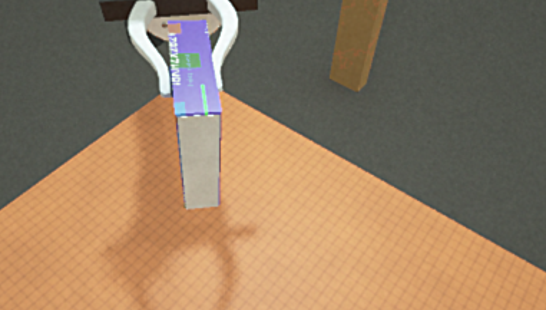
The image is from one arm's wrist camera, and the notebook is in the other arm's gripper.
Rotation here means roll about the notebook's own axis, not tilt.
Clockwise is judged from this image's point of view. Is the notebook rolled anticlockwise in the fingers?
no
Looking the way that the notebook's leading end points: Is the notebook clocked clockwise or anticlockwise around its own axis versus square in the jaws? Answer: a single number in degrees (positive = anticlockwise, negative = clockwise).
4
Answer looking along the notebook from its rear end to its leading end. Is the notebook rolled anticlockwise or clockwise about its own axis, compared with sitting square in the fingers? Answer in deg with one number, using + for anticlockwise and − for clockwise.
4
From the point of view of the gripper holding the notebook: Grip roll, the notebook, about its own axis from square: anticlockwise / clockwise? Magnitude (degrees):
anticlockwise, 4°
